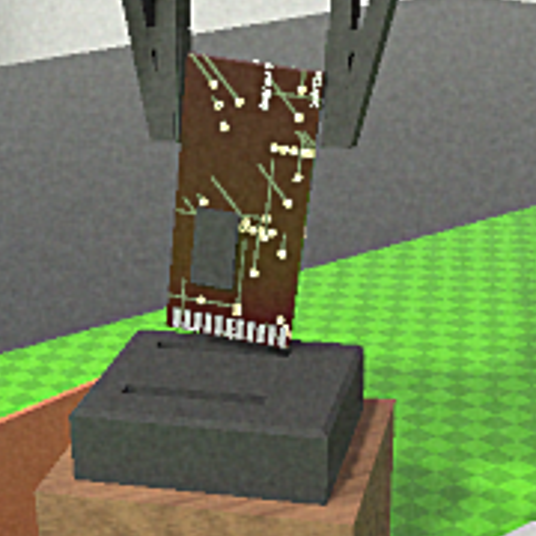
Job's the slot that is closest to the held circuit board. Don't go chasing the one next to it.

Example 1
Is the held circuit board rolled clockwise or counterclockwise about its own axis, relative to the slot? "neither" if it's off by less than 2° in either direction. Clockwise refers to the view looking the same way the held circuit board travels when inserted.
neither

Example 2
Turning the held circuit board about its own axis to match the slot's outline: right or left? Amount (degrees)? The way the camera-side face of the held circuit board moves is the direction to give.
0°

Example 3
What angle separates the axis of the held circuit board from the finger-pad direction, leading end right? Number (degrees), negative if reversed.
-7

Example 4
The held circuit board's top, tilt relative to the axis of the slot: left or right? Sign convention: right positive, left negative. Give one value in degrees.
6

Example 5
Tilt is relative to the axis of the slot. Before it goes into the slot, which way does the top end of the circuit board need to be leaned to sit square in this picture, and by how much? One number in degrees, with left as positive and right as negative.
6°
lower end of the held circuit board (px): [227, 336]
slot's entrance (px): [223, 348]
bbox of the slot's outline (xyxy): [154, 340, 292, 357]
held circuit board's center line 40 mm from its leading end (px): [249, 121]
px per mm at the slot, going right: 5.4
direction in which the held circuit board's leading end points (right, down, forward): [-0.07, 0.86, 0.50]
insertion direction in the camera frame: [0.04, 0.88, 0.47]
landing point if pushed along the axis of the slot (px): [227, 349]
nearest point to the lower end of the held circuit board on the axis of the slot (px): [222, 336]
